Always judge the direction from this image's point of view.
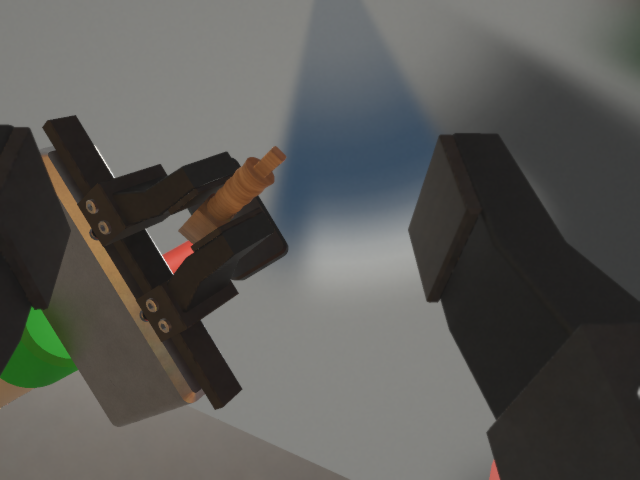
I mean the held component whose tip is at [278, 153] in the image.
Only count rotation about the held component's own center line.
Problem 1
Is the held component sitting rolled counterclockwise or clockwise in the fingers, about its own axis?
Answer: Counterclockwise
